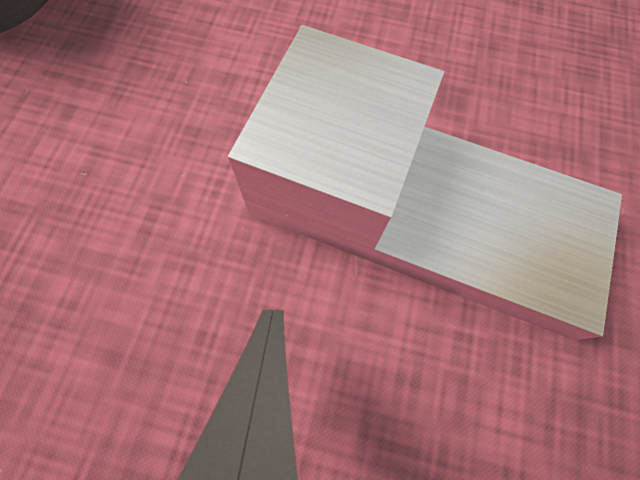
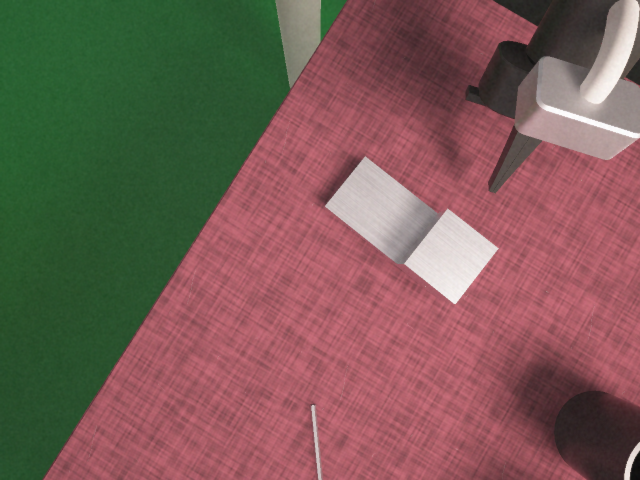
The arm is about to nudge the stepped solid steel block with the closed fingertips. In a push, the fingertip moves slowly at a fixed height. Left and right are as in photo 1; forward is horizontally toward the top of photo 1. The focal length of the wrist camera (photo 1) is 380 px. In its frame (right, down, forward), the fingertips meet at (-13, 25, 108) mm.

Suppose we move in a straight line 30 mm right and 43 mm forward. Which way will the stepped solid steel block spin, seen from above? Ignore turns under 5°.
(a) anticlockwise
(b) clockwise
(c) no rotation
c

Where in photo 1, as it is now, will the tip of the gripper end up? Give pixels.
(372, 194)
